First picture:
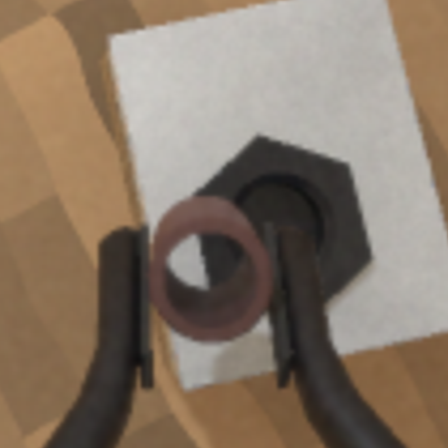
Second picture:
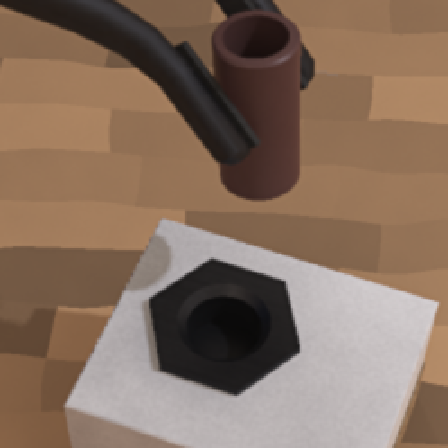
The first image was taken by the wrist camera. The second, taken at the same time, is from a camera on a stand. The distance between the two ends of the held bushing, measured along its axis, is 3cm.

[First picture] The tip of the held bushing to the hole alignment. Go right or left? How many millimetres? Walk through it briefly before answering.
Tip at (204, 247), hole at (281, 228)
Gap along the axis ≈ 28.0 mm
Pushed straight in, it lands at (191, 242)
Its miss has a component of 90.4 px left
Scale that way ≈ 6.12 px/mm
Offset = 90.4 / 6.12 = 14.8 mm
So: 14.8 mm right
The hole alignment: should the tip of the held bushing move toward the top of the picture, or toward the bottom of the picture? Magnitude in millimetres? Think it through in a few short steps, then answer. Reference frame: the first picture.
Tip at (204, 247), hole at (281, 228)
Gap along the axis ≈ 28.0 mm
Pushed straight in, it lands at (191, 242)
Its miss has a component of 13.8 px toward the bottom of the picture
Scale that way ≈ 6.28 px/mm
Offset = 13.8 / 6.28 = 2.2 mm
So: 2.2 mm up
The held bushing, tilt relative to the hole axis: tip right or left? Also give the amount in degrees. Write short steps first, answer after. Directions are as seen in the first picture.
Tip at (204, 247)
20 mm back along its center line: (208, 268)
If it were straight, that would be at (216, 252)
The difference has a component of 8.2 px left
At about 8.07 px/mm, that's 8.2 / 8.07 = 1.0 mm
Its back end leans asin(1.0 / 20) = 3° that way, so its tip points right
So: 3 deg right
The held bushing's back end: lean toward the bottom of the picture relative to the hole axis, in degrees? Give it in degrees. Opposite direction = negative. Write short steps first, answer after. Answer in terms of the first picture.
Tip at (204, 247)
20 mm back along its center line: (208, 268)
If it were straight, that would be at (216, 252)
The difference has a component of 15.6 px toward the bottom of the picture
At about 8.32 px/mm, that's 15.6 / 8.32 = 1.9 mm
Its back end leans asin(1.9 / 20) = 5° that way, so its tip points toward the top of the picture
So: +5
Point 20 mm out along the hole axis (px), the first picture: (300, 230)
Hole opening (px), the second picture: (223, 322)
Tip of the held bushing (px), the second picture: (259, 171)
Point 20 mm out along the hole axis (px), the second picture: (224, 259)
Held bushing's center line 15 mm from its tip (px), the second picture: (257, 107)
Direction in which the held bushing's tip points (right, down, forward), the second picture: [0.05, 0.59, 0.80]
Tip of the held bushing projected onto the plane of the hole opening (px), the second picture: (255, 265)
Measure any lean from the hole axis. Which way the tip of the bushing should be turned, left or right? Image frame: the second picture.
It should be turned to the left.
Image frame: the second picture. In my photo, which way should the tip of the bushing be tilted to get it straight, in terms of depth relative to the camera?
Away from the camera
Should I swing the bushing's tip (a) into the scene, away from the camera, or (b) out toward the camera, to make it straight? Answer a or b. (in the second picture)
a
